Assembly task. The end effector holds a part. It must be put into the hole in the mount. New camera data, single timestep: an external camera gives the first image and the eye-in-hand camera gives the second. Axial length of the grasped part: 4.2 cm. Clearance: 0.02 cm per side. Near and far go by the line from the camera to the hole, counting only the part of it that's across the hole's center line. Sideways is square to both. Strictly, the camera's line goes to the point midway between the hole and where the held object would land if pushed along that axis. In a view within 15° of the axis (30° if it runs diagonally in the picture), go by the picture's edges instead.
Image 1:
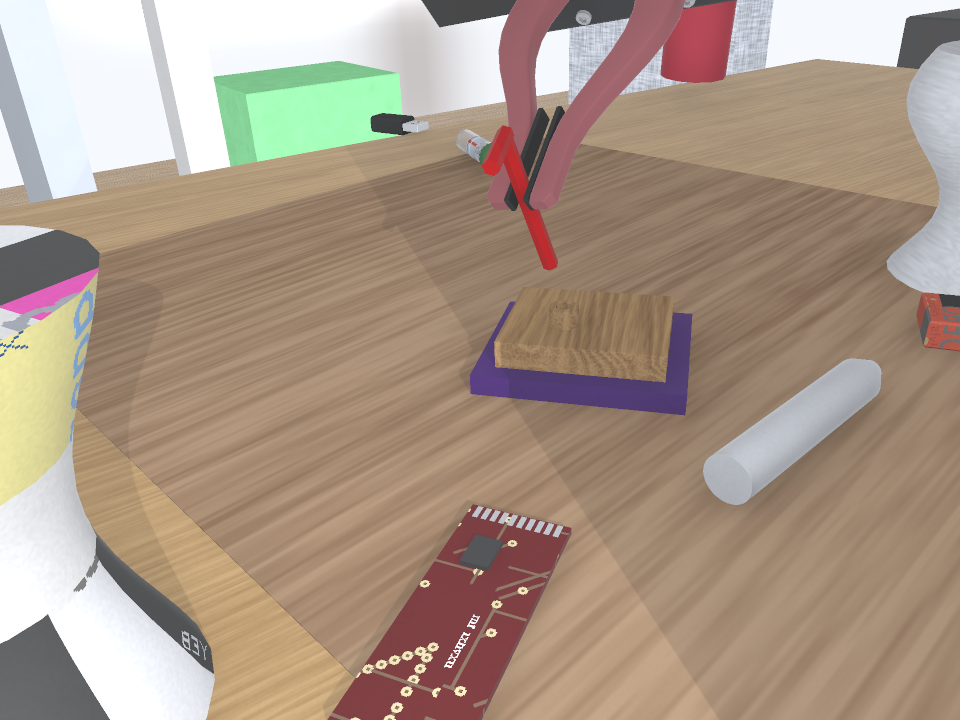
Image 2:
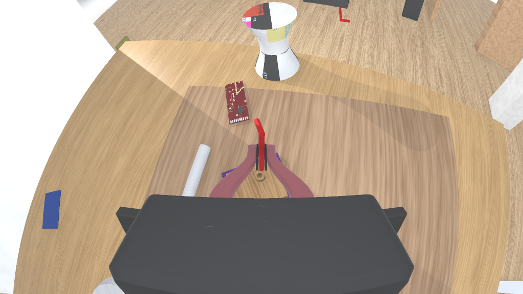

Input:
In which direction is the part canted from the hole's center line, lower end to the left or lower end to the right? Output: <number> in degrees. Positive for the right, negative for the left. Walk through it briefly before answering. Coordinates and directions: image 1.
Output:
Lower end at [551, 266]
30 mm back along its center line: [516, 171]
If it were straight, that would be at [551, 156]
The difference has a component of 34.3 px to the left
At about 3.97 px/mm, that's 34.3 / 3.97 = 8.6 mm
Its upper end leans asin(8.6 / 30) = 17° that way, so its lower end points to the right
Answer: 17
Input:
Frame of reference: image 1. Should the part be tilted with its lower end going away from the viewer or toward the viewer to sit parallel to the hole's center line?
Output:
Toward
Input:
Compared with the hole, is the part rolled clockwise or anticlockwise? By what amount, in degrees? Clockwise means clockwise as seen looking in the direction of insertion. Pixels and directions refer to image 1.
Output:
Hard to tell from this view: somewhere between 16 degrees clockwise and 14 degrees anticlockwise. I'd look again from closer, or from another side.
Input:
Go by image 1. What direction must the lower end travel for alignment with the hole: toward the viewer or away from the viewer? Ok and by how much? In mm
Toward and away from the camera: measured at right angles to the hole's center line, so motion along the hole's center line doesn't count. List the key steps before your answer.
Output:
Image 1: lower end at [551, 266], hole at [563, 306]
Image 2: lower end at [261, 169], hole at [259, 175]
Let g be the gap along the axis, d the offset away from image 1's camera, and s the offset to the right in image 1
s ≈ -3.6 mm
In image 1 it looks 10.9 mm out along the axis: 0.91 g + 0.41 d = 10.9
In image 2 it looks 3.5 mm out along the axis: 0.34 g - 0.94 d - 0.01 s = 3.5
Solving: g = 11.7 mm, d = 0.6 mm
Answer: 0.6 mm toward
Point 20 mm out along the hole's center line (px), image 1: [564, 238]
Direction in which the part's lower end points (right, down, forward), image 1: [0.35, 0.71, 0.61]
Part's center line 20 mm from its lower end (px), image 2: [261, 152]
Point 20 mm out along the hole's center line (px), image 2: [255, 167]
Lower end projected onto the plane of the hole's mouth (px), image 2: [263, 173]
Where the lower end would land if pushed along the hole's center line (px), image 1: [551, 305]
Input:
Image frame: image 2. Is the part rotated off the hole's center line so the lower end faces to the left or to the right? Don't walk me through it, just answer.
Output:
Left
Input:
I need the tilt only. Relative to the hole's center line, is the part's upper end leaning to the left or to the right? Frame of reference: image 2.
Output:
Right
